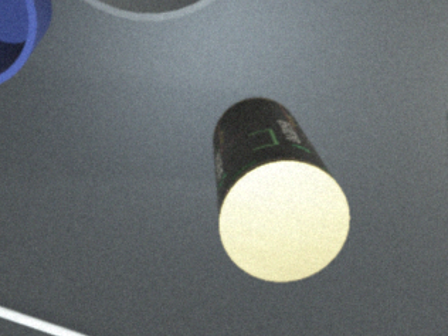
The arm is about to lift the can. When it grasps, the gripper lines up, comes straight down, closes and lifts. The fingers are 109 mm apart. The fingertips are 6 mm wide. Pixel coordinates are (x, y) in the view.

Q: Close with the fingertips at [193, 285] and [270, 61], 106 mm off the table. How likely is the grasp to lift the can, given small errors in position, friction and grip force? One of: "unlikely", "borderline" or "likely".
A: borderline
